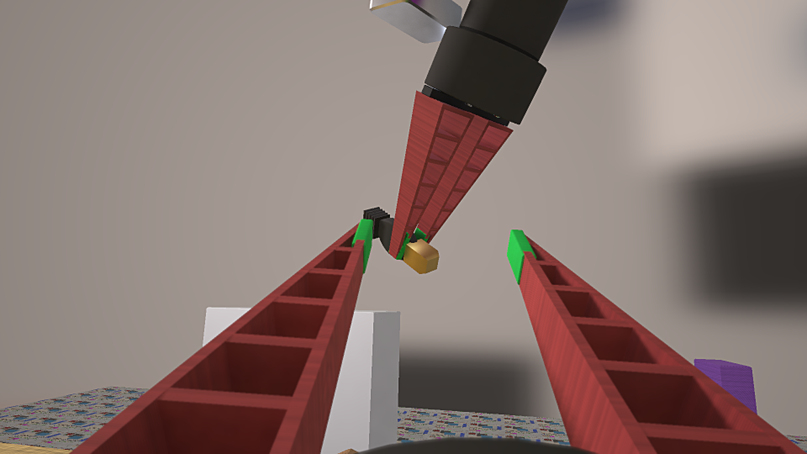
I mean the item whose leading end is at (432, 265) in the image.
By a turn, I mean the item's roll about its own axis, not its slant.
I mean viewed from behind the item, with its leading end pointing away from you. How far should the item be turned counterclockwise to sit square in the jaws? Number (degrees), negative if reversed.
17
